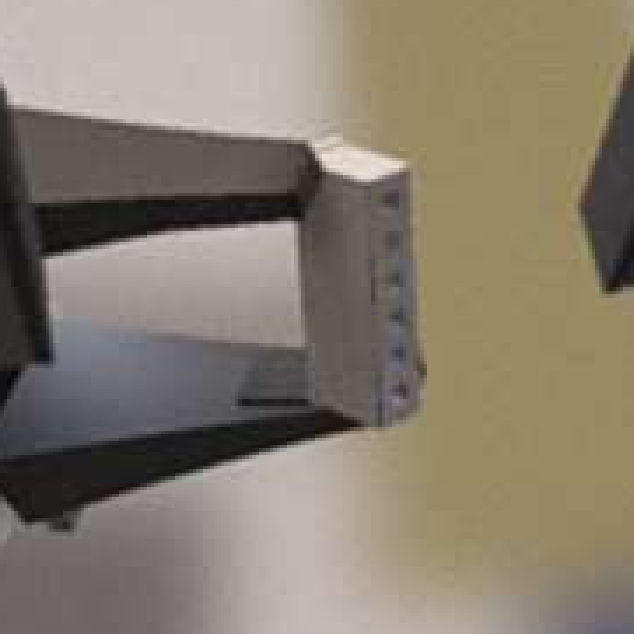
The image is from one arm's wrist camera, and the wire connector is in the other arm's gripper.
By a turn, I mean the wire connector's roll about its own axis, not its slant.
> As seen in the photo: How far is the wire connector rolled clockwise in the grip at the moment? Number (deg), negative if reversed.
25

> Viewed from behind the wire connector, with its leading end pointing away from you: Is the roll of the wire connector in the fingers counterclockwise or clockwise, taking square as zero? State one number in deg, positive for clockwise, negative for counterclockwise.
-25

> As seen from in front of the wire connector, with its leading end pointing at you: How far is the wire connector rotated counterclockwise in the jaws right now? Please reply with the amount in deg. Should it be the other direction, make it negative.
-25
